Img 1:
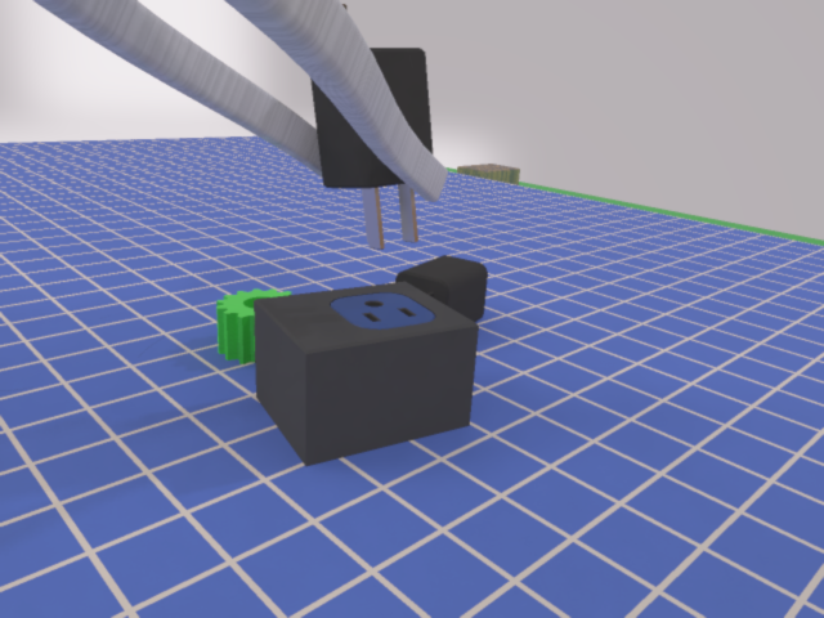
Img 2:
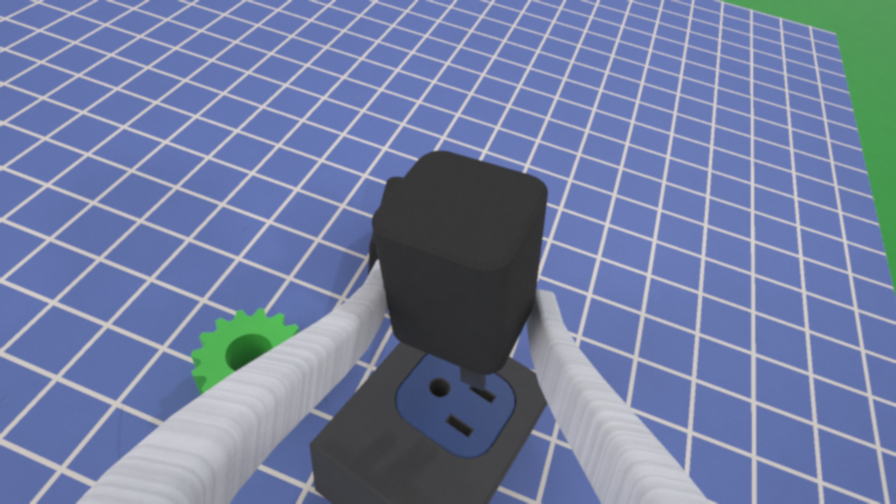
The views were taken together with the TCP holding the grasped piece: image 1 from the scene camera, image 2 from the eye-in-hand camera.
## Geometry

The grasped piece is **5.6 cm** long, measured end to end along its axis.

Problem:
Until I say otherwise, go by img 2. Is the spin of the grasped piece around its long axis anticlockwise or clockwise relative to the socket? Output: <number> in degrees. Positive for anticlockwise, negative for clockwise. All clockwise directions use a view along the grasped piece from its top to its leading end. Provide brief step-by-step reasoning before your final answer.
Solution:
Across its leading end, its midline runs from (437, 346) to (494, 369)
Matched to the socket, that would run from (439, 343) to (492, 372)
So it's rolled about 7° anticlockwise
=> 7

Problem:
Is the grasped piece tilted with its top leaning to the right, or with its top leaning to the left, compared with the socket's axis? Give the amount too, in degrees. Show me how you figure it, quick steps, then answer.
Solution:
Leading end at (465, 357)
50 mm back along its center line: (461, 222)
If it were straight, that would be at (503, 226)
The difference has a component of 41.3 px to the left
At about 5.04 px/mm, that's 41.3 / 5.04 = 8.2 mm
Its top leans asin(8.2 / 50) = 9° that way, so its leading end points to the right
=> 9° left
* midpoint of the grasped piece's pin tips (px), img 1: (384, 244)
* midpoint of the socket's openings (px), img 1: (382, 309)
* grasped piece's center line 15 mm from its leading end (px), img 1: (379, 195)
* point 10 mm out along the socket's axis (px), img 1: (383, 279)
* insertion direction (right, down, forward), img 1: [-0.06, 0.94, 0.34]
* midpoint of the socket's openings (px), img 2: (456, 398)
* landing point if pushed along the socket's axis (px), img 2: (454, 395)
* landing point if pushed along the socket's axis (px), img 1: (382, 308)

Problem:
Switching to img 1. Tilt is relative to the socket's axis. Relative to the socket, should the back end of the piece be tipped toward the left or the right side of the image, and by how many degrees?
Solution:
Toward the right side, 8 degrees

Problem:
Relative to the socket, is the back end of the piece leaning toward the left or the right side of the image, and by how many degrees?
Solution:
Toward the left side, 8 degrees
